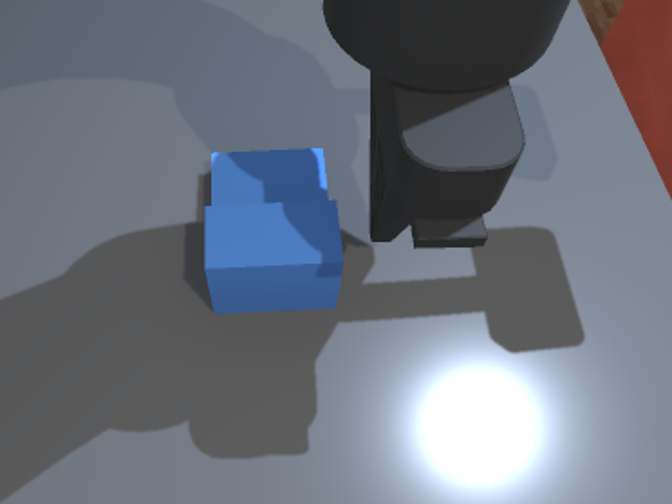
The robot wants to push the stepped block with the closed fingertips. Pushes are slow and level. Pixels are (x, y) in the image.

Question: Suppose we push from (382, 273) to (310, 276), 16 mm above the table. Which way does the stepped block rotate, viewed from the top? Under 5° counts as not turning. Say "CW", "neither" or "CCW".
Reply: CW

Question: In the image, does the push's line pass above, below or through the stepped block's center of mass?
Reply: Below it

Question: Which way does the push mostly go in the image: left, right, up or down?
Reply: left
